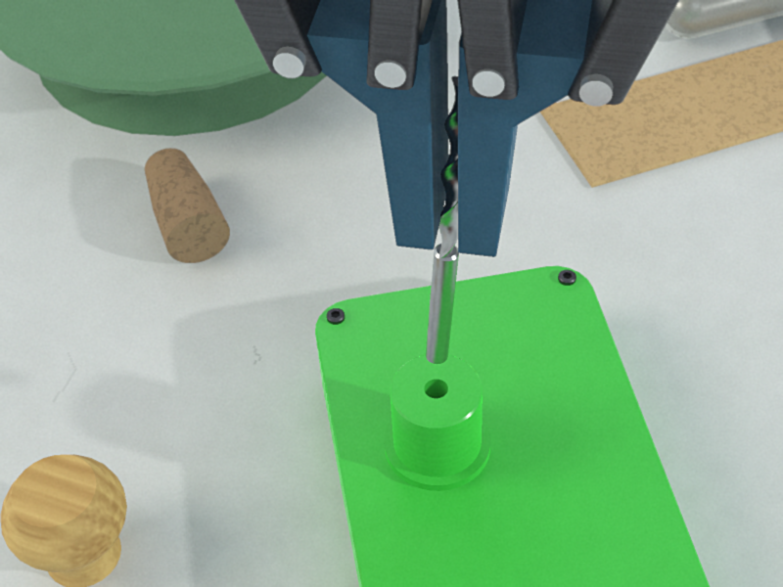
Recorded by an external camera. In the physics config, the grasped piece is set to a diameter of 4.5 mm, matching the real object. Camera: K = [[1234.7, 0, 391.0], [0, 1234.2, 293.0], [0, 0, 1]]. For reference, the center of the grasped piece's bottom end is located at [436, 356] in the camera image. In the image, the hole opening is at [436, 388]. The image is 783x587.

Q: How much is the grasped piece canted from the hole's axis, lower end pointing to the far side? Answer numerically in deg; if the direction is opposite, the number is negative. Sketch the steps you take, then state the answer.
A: Lower end at [436, 356]
50 mm back along its center line: [453, 174]
If it were straight, that would be at [432, 171]
The difference has a component of 3.7 px to the near side
At about 4.16 px/mm, that's 3.7 / 4.16 = 0.9 mm
Its back end leans asin(0.9 / 50) = 1° that way, so its lower end points to the far side
=> 1
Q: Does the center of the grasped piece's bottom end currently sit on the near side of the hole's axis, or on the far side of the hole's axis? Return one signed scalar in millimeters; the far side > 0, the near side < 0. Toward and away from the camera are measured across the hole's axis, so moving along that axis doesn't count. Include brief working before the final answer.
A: Lower end at [436, 356], hole at [436, 388]
Gap along the axis ≈ 11.4 mm
Pushed straight in, it lands at [437, 390]
Its miss has a component of 1.9 px to the near side
Scale that way ≈ 3.95 px/mm
Offset = 1.9 / 3.95 = 0.5 mm
=> -0.5
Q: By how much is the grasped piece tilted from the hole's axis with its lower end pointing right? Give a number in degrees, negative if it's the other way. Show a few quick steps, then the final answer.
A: Lower end at [436, 356]
50 mm back along its center line: [453, 174]
If it were straight, that would be at [432, 171]
The difference has a component of 21.4 px right
At about 6.02 px/mm, that's 21.4 / 6.02 = 3.6 mm
Its back end leans asin(3.6 / 50) = 4° that way, so its lower end points left
=> -4
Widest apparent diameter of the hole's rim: 24 px
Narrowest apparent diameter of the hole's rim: 19 px
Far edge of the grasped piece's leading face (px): [436, 349]
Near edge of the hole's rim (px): [436, 398]
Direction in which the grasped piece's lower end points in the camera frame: [-0.03, 0.64, 0.77]
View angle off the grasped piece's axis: 37°
